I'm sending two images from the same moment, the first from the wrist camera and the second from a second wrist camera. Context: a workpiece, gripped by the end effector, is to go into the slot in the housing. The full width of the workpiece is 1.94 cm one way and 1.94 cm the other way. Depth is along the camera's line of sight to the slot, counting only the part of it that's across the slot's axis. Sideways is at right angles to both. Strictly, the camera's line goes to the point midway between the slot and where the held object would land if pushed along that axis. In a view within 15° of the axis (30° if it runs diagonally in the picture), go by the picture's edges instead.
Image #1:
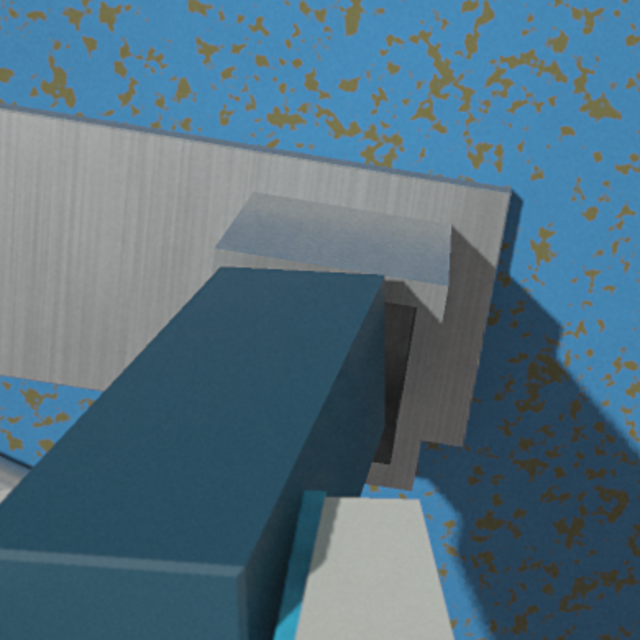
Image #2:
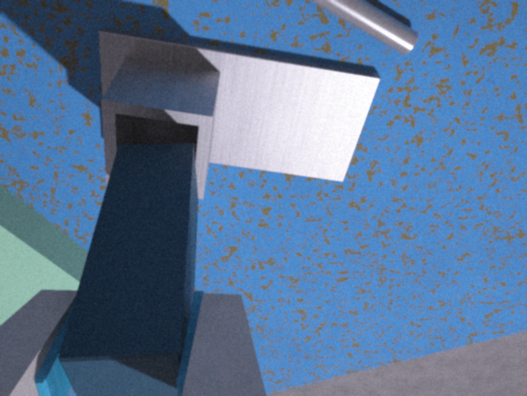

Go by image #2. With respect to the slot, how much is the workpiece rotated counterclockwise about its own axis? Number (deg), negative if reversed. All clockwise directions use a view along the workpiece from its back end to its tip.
8

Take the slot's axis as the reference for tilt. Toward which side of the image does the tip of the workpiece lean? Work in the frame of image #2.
Left

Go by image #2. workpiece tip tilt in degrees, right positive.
-5

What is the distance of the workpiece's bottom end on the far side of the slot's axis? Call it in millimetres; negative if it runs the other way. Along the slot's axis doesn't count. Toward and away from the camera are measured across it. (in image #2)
4.0

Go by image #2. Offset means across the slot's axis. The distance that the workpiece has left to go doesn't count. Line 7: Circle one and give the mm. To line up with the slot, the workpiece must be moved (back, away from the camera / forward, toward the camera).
Forward, toward the camera, 4.0 mm
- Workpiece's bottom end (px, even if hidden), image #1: (304, 346)
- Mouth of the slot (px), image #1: (316, 374)
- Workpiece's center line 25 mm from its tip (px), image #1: (249, 441)
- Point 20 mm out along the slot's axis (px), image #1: (293, 451)
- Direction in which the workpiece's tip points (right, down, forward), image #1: [0.09, -0.31, 0.95]
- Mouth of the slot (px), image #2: (156, 153)
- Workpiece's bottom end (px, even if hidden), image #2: (160, 172)
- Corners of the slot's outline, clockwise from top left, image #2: (114, 113), (199, 125), (192, 189), (117, 179)
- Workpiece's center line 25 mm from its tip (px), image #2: (151, 237)
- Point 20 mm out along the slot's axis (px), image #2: (141, 201)
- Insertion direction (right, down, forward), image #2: [0.01, -0.65, 0.76]
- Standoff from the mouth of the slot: 2.3 mm
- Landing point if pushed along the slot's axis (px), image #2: (162, 167)
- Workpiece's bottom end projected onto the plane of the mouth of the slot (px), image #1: (307, 339)
